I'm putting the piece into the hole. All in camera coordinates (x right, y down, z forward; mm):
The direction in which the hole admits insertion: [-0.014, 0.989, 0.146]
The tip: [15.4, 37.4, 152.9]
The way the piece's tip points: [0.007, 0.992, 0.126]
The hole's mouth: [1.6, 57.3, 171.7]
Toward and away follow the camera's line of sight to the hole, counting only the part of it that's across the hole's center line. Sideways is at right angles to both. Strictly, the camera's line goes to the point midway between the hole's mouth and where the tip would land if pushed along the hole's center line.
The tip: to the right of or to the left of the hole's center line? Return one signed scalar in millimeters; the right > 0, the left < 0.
+14.5

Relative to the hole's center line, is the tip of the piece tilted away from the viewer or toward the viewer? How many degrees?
toward, 1 degree

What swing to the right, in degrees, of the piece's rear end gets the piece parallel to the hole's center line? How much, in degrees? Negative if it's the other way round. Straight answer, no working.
+1

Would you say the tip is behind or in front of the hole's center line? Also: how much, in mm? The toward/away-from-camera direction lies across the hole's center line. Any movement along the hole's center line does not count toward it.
in front, 14.8 mm
